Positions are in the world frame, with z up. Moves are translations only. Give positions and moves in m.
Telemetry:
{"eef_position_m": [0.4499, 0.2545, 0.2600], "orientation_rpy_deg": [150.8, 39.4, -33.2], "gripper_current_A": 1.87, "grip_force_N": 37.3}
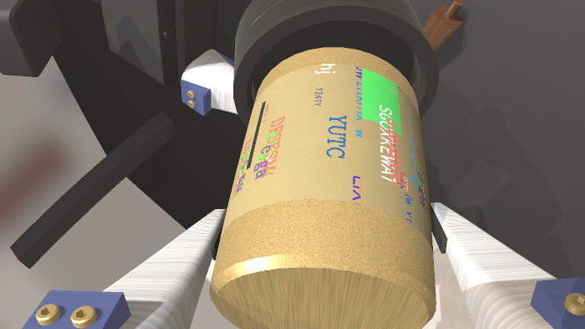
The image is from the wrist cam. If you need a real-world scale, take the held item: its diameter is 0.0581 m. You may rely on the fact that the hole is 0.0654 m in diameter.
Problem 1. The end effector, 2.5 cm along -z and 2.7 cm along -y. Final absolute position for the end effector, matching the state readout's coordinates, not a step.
[0.4499, 0.2275, 0.2350]
